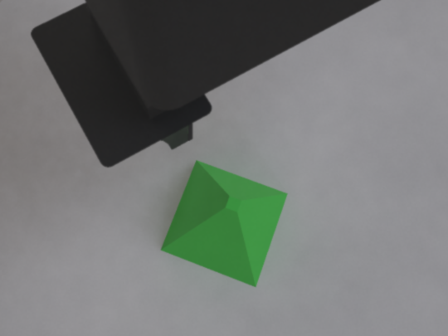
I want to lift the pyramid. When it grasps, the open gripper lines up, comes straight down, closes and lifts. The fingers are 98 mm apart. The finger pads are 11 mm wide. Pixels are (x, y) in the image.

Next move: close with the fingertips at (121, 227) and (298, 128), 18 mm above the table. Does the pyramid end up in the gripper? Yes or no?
No
